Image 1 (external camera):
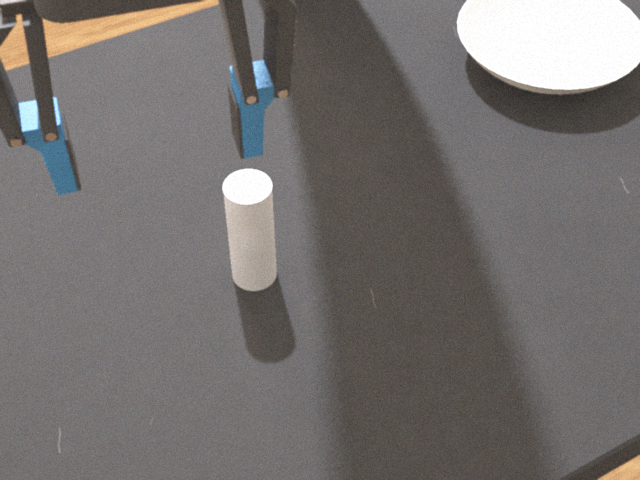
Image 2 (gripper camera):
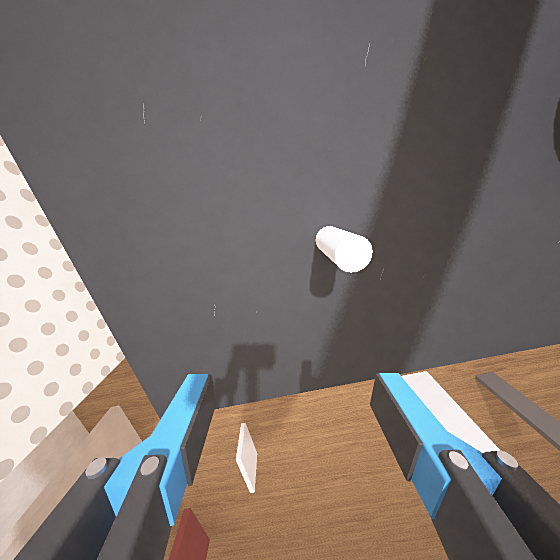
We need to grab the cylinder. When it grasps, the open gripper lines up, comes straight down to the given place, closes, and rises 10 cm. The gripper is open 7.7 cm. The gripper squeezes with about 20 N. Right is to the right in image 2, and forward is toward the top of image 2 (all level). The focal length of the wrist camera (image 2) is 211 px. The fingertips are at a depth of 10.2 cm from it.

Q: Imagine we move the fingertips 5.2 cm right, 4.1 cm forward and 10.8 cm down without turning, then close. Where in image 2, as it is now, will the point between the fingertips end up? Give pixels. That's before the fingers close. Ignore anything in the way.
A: (341, 256)

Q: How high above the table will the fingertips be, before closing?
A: 5.2 cm

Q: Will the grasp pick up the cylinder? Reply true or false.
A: true

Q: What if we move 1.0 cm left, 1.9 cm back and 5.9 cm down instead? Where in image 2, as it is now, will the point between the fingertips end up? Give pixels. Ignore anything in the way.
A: (274, 347)

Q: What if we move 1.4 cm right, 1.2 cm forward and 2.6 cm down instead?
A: (314, 337)

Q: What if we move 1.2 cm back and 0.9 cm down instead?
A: (292, 393)

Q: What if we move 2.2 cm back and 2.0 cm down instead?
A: (290, 389)

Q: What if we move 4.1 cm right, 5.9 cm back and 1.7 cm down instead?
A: (352, 437)

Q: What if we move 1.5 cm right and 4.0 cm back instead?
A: (319, 446)

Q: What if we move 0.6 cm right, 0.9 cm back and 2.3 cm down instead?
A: (299, 370)

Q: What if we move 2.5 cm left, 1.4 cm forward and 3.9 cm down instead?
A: (249, 322)
